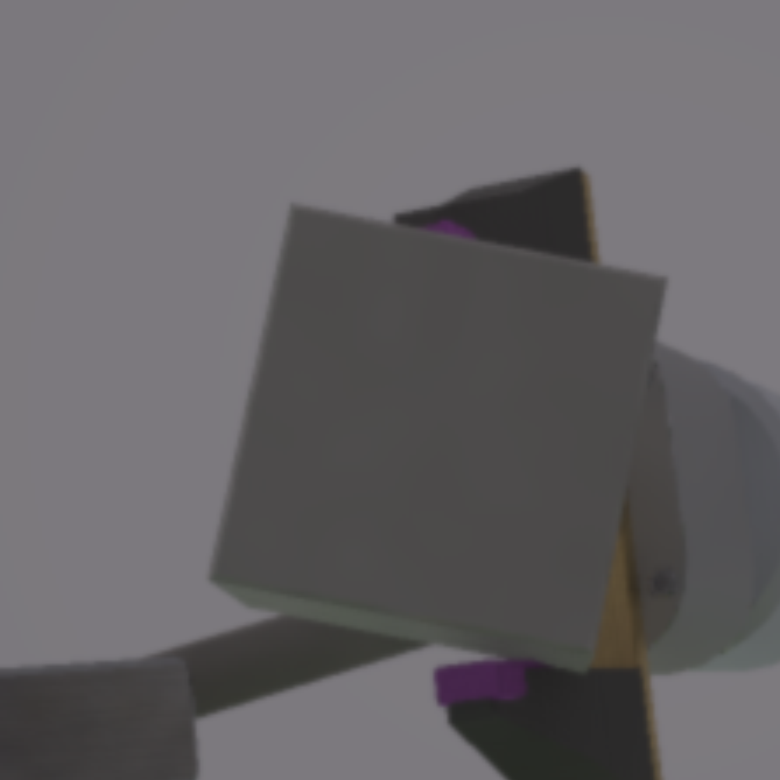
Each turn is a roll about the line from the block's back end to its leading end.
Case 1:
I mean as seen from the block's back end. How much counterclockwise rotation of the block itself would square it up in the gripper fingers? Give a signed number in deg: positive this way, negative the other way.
-18
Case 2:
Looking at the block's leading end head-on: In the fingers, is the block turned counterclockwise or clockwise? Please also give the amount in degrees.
clockwise, 18°
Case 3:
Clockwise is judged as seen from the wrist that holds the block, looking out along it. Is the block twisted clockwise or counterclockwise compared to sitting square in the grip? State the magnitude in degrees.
counterclockwise, 18°
